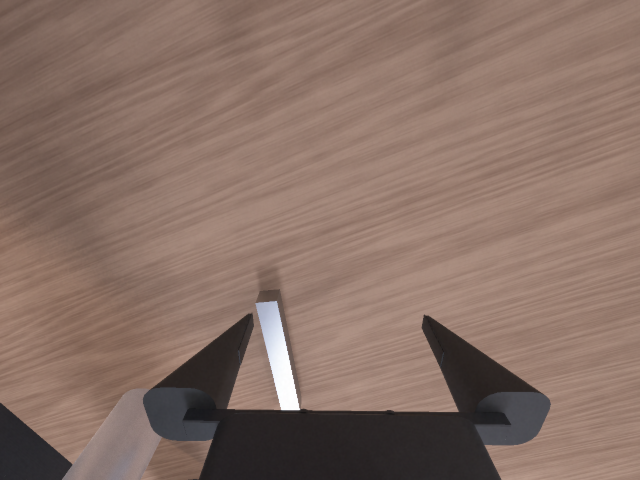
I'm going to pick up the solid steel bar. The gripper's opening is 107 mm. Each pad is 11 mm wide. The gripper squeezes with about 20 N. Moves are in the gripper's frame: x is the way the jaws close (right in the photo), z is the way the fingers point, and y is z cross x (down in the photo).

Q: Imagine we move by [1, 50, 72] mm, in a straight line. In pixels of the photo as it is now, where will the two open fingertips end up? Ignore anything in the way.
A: [275, 313] and [390, 314]

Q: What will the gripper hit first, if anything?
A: The solid steel bar

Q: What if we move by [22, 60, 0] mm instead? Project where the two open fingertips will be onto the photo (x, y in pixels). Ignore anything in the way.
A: [290, 387] and [441, 389]

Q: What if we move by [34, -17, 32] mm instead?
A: [309, 271] and [460, 272]

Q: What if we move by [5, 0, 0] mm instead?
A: [261, 319] and [430, 321]

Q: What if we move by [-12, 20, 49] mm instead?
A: [254, 301] and [385, 302]

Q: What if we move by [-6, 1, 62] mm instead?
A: [263, 272] and [391, 273]

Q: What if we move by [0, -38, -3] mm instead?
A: [246, 268] and [433, 269]

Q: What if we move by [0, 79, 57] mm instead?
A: [274, 348] and [390, 350]
